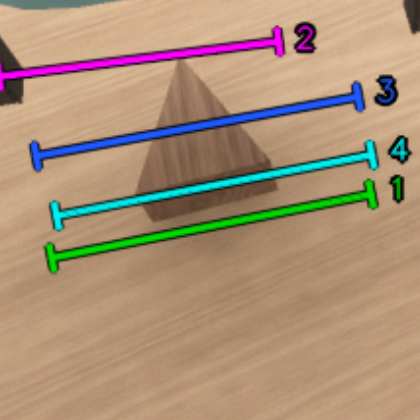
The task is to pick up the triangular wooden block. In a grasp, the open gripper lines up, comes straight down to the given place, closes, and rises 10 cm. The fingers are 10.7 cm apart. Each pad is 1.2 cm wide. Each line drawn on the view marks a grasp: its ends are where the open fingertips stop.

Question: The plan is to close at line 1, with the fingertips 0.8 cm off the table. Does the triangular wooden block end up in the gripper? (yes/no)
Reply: no
